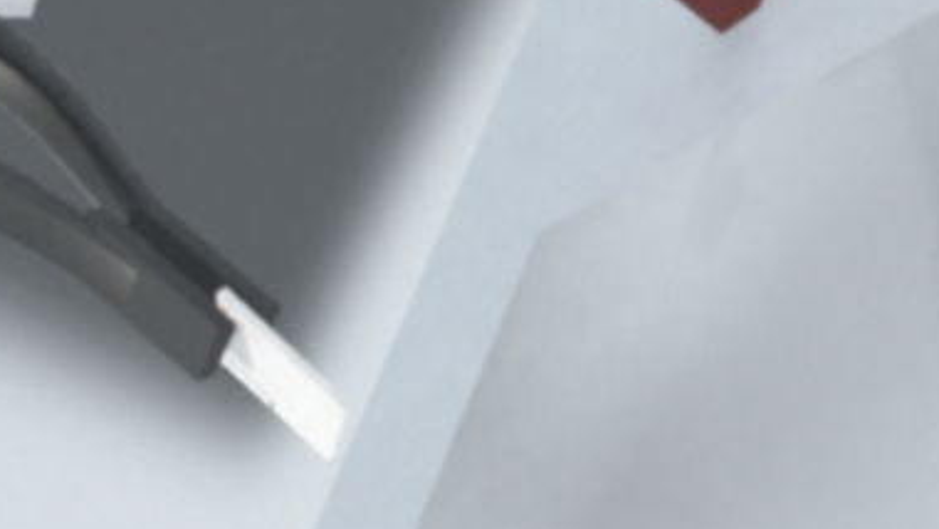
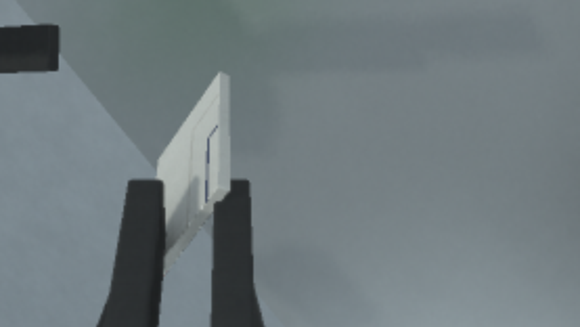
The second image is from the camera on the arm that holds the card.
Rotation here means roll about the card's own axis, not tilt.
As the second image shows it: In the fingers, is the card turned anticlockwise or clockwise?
clockwise
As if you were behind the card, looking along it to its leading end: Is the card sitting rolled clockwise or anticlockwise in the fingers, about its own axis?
clockwise
